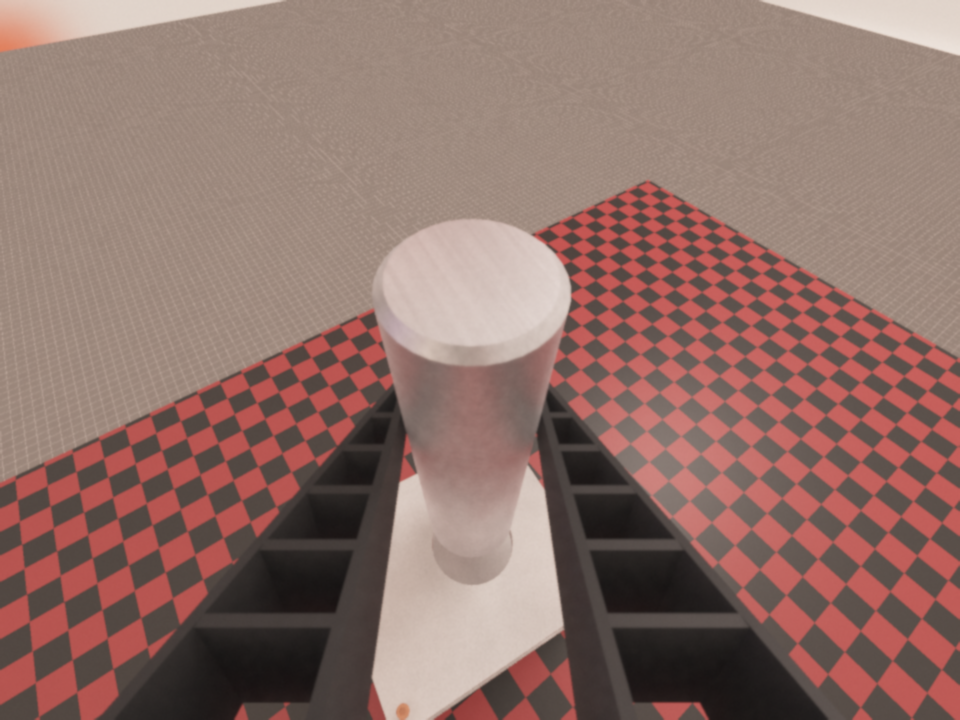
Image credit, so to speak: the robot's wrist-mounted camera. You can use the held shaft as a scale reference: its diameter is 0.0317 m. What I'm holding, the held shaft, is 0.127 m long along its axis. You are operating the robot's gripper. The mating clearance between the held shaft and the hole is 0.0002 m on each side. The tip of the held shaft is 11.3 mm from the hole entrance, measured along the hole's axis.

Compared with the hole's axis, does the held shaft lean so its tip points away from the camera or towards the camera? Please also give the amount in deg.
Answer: Away, 3°
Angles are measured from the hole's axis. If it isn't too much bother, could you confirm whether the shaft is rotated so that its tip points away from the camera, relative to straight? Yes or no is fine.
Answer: Yes
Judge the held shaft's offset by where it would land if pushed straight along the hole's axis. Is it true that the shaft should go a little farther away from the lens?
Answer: No
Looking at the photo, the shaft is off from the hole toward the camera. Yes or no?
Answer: No
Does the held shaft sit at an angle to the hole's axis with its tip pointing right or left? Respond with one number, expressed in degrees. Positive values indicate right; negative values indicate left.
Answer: 0
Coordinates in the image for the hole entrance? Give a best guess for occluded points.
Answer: (472, 540)
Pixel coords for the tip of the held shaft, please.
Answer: (471, 514)
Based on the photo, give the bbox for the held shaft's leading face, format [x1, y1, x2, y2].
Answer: [435, 480, 506, 552]
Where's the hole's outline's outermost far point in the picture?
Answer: (472, 501)
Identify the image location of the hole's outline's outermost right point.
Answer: (512, 541)
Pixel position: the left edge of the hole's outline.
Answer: (432, 540)
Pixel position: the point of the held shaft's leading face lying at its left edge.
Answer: (435, 514)
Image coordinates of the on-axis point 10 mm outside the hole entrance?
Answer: (472, 533)
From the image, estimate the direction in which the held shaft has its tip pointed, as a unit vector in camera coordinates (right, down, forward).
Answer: [0.00, 0.58, 0.82]
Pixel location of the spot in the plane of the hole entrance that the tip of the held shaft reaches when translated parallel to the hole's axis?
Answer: (471, 524)
